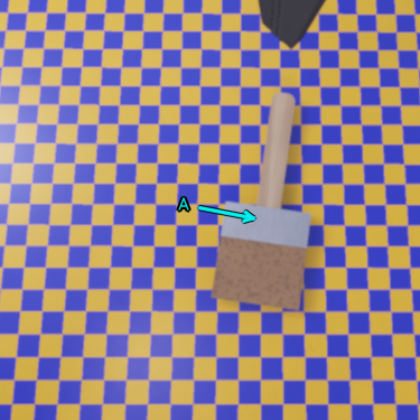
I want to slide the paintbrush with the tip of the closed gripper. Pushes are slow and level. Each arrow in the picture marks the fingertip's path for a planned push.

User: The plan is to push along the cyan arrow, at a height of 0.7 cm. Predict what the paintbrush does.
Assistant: It slides along with almost no turn.
